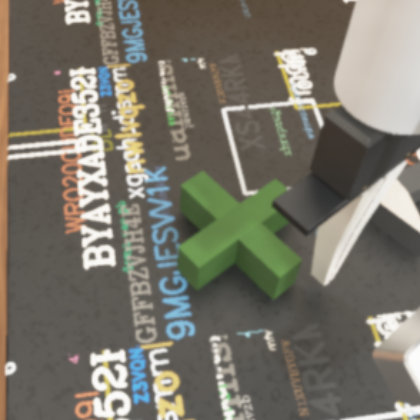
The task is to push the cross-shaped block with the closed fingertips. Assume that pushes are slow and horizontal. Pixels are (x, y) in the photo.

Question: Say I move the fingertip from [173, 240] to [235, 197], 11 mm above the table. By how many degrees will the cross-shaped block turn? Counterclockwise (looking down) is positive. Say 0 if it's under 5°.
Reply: -41
